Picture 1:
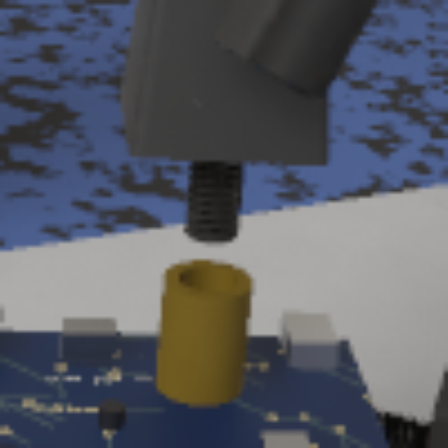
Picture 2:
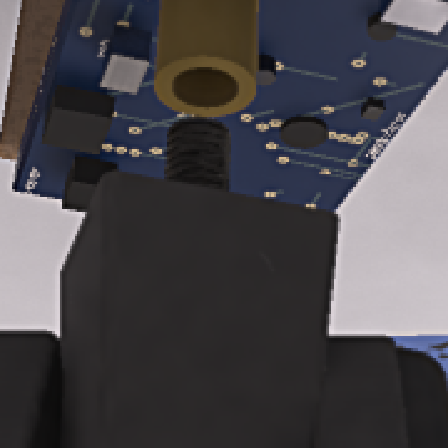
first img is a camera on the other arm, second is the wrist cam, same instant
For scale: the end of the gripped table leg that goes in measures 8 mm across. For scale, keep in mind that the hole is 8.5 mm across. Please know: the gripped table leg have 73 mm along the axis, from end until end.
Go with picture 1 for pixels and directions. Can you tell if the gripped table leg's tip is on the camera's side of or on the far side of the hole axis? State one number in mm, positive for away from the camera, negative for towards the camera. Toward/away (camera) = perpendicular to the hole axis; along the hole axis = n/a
0.4
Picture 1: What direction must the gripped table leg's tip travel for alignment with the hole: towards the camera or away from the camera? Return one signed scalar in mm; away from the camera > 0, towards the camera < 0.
-0.4
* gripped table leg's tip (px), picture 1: (211, 233)
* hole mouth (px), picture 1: (208, 278)
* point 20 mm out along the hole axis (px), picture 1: (220, 147)
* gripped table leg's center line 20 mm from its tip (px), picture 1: (223, 99)
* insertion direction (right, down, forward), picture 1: [-0.10, 0.94, 0.33]
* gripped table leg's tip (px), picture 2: (199, 133)
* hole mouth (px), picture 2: (205, 87)
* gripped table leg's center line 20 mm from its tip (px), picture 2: (191, 280)
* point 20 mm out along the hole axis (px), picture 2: (198, 227)
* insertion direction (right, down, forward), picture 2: [0.03, -0.84, 0.55]
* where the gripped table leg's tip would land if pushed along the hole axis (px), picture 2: (201, 87)
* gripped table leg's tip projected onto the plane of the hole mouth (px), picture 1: (207, 277)
